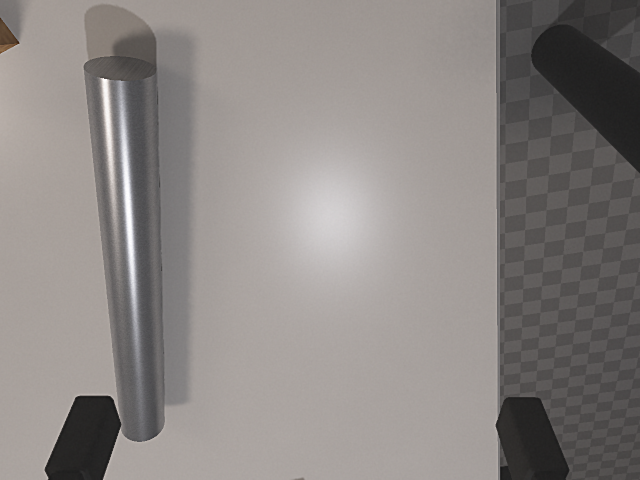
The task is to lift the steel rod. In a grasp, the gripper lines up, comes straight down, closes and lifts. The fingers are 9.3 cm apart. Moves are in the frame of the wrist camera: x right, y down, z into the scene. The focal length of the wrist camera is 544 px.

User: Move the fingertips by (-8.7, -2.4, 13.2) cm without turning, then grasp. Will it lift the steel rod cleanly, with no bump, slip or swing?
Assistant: Yes

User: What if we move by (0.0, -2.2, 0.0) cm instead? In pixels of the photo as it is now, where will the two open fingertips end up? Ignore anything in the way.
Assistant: (118, 320) and (498, 322)

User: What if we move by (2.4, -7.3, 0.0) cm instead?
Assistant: (214, 109) and (594, 114)

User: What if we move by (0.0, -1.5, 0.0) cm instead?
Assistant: (118, 346) and (498, 348)

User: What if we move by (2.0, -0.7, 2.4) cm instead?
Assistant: (217, 361) and (539, 362)

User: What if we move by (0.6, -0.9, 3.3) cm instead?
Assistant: (176, 347) and (481, 348)

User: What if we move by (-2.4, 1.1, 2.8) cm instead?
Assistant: (71, 417) and (386, 418)
